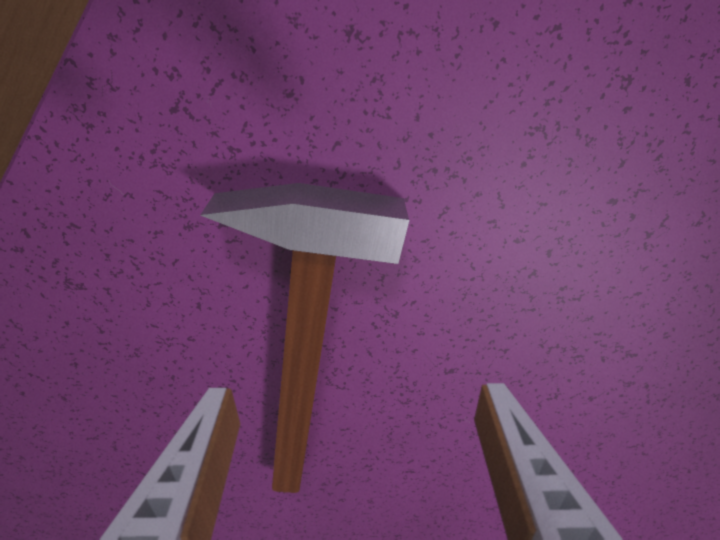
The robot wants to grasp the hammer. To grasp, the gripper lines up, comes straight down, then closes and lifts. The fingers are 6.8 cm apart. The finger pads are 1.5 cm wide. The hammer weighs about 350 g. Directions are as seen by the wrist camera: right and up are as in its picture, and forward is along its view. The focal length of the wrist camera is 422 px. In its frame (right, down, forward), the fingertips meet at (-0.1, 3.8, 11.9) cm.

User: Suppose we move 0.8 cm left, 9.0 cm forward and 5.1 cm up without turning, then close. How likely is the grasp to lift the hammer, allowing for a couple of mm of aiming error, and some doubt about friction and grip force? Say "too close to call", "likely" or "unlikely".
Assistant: too close to call

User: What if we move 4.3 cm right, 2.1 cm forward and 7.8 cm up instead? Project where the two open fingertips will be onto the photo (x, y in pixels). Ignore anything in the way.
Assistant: (383, 151) and (587, 149)

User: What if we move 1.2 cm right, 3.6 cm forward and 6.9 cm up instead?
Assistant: (297, 187) and (482, 185)
